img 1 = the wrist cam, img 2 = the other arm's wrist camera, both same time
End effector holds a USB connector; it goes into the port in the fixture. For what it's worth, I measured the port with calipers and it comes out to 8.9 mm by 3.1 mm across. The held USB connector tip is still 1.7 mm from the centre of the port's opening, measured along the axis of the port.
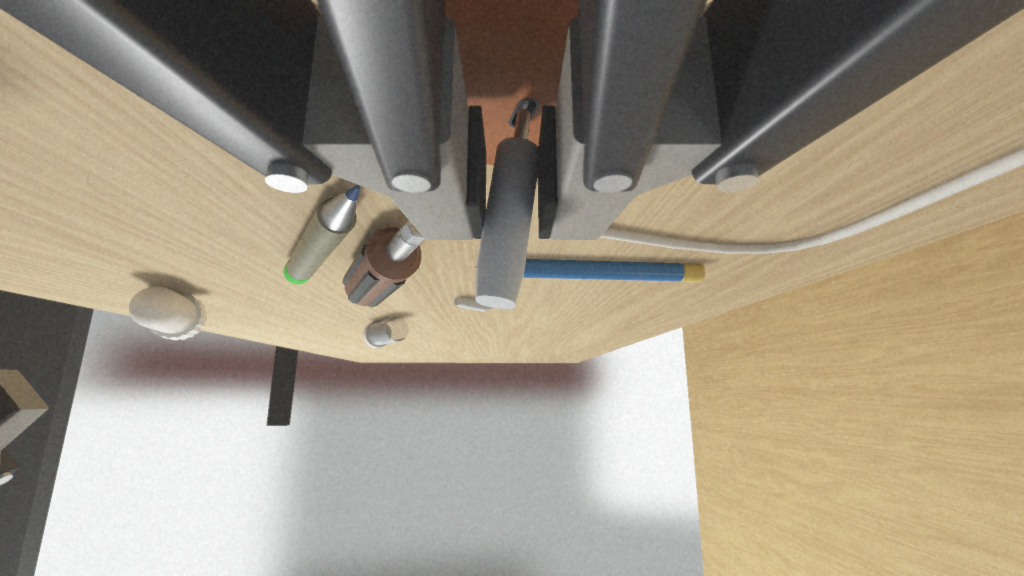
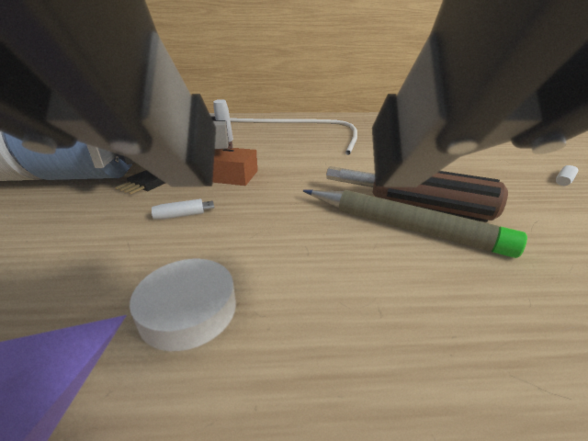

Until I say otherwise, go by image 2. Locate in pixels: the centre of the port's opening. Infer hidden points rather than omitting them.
(228, 150)

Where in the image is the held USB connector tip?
(228, 148)

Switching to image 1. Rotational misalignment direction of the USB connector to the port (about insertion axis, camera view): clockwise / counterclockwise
counterclockwise

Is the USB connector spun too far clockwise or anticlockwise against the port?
anticlockwise

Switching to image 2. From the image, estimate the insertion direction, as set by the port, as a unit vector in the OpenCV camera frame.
[-0.01, 0.85, 0.53]

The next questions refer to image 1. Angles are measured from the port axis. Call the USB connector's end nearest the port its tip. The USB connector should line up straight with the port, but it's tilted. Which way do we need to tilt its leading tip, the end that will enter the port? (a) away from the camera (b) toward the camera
b

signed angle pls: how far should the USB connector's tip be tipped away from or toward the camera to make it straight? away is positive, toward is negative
-3°

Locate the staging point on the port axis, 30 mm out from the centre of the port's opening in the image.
(524, 259)

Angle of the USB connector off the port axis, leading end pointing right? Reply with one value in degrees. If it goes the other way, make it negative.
8

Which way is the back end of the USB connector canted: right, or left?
It's canted left.

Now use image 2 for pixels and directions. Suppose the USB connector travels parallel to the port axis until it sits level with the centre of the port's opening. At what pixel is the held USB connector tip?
(228, 150)

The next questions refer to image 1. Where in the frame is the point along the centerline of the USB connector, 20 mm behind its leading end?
(509, 214)

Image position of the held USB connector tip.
(523, 121)

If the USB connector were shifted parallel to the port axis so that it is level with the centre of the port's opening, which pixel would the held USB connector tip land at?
(523, 113)

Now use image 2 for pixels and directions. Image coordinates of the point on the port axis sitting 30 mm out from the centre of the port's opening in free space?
(223, 111)

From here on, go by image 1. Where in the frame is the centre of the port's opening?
(523, 113)

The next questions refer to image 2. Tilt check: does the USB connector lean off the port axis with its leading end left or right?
Right

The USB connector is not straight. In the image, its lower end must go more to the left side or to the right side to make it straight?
left
